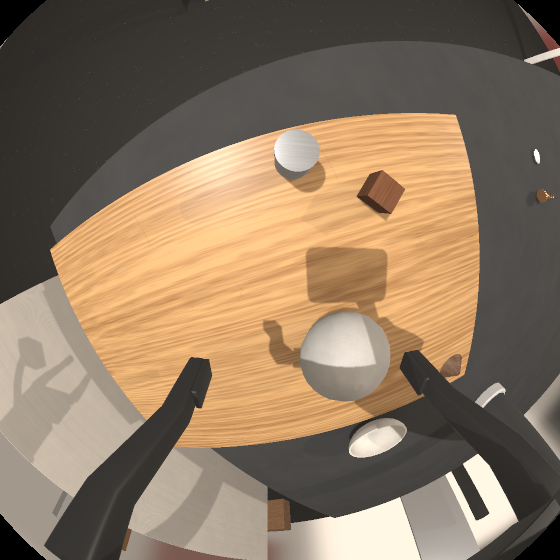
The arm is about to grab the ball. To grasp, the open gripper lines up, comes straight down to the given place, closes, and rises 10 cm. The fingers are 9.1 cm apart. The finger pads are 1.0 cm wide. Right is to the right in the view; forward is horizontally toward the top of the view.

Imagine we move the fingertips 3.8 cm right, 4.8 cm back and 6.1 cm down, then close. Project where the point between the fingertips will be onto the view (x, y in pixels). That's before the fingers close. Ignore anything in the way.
(343, 362)

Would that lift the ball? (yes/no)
yes

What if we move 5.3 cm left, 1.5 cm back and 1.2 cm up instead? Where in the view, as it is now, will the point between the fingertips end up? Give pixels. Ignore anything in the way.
(196, 406)

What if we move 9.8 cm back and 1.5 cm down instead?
(298, 448)
